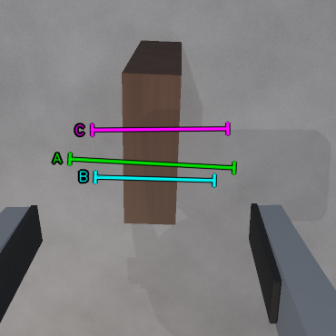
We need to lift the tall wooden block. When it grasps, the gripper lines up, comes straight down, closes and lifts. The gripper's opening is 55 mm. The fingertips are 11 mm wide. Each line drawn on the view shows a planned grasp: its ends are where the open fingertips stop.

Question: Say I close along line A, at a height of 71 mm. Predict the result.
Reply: The fingers miss it, and close on air.
